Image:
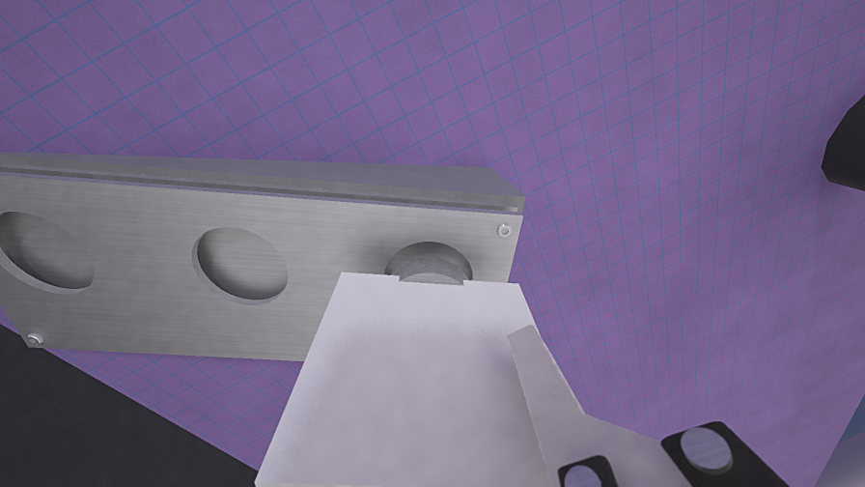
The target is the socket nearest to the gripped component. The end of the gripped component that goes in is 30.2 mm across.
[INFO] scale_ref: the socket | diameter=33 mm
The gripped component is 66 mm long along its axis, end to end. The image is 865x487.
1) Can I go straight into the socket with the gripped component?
Yes. It's lined up and straight, so guide it straight in.
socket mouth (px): [428, 281]
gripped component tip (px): [428, 292]
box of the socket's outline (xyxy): [383, 241, 473, 315]
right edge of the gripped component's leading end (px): [469, 292]
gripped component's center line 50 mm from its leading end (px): [429, 433]
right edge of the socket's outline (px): [473, 280]
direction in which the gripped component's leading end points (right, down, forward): [-0.01, -0.48, 0.88]
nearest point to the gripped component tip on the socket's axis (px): [428, 292]
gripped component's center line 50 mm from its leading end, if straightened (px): [429, 433]
